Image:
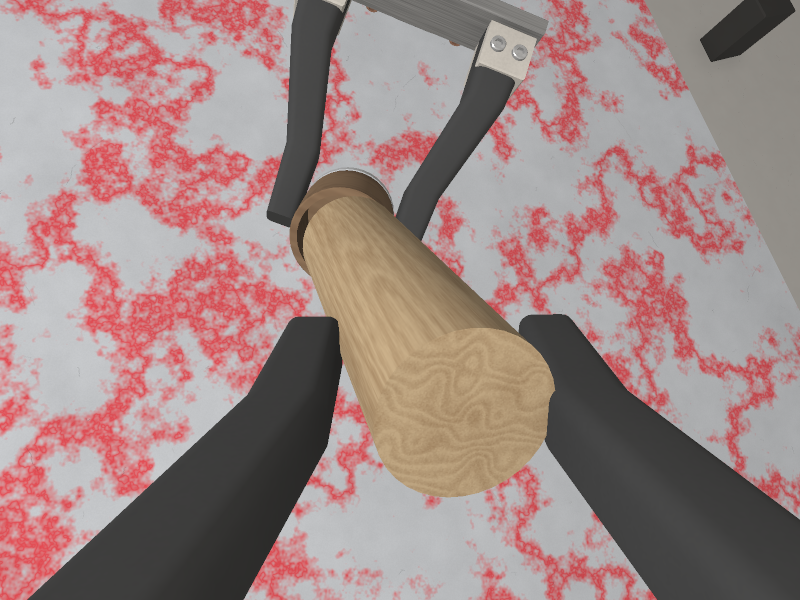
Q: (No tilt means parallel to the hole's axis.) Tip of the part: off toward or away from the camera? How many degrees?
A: Away, 6°
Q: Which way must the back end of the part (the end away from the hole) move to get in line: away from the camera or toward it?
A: Away from the camera
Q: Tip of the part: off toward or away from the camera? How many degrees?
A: Away, 6°
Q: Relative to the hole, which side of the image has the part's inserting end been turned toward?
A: Left
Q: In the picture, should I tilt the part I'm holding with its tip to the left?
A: No
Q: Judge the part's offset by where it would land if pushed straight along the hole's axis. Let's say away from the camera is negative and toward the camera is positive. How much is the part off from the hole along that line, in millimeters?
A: +6 mm
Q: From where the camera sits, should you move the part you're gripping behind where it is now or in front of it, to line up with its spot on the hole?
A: Behind
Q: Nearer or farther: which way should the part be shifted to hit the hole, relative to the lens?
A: Farther
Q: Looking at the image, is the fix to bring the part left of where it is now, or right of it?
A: The fix is to bring it left.
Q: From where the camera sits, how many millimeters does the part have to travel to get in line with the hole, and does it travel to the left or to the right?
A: 4 mm, to the left
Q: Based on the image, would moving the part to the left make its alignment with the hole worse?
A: No
